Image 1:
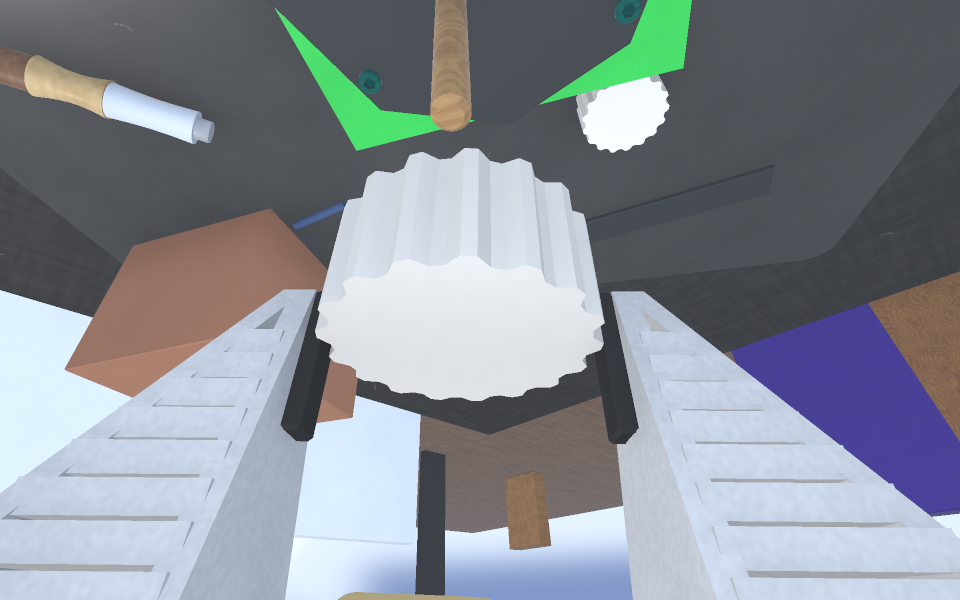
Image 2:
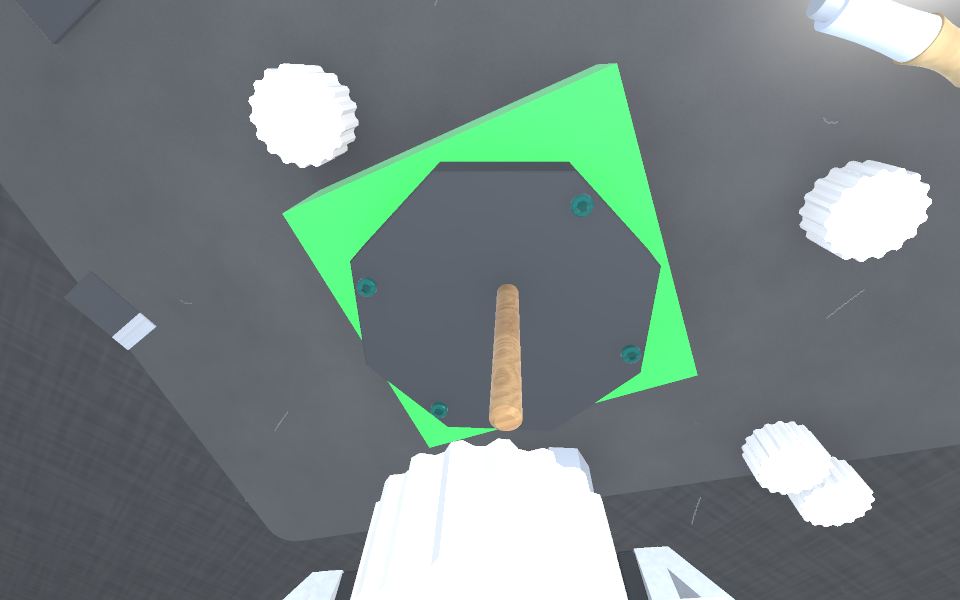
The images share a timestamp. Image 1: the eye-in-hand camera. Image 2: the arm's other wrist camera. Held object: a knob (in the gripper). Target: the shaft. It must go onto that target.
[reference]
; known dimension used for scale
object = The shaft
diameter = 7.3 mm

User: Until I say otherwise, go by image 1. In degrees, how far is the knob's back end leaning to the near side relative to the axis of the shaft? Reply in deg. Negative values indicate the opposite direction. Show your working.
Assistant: If it were straight, the knob would be seen about 49° from end-on
It's seen about 49° from end-on
Its back end leans 49 - 49 = 0°
Answer: 0
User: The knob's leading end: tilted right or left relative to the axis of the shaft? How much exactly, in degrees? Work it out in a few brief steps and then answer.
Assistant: Leading end at (464, 250)
10 mm back along its center line: (462, 306)
If it were straight, that would be at (465, 306)
The difference has a component of 3.3 px left
At about 7.44 px/mm, that's 3.3 / 7.44 = 0.4 mm
Its back end leans asin(0.4 / 10) = 2° that way, so its leading end points right
Answer: right, 2°
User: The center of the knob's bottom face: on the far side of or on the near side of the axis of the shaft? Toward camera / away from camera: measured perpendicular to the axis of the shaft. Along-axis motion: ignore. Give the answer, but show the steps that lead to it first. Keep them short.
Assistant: Image 1: leading end at (464, 250), shaft at (451, 117)
Image 2: leading end at (488, 523), shaft at (505, 422)
Let g be the gap along the axis, d the offset away from image 1's camera, and s the offset to the right in image 1
s ≈ 1.9 mm
In image 1 it looks 18.2 mm out along the axis: 0.54 g + 0.84 d - 0.02 s = 18.2
In image 2 it looks 15.2 mm out along the axis: 0.68 g - 0.73 d + 0.08 s = 15.2
Solving: g = 26.9 mm, d = 4.4 mm
Answer: far side
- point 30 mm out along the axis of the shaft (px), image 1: (451, 246)
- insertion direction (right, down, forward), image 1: [-0.04, -0.81, 0.58]
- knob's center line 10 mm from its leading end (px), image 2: (488, 590)
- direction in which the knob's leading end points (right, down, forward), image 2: [0.02, -0.45, 0.89]
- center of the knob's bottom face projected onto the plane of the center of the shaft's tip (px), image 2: (494, 406)
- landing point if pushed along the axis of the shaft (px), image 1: (461, 139)
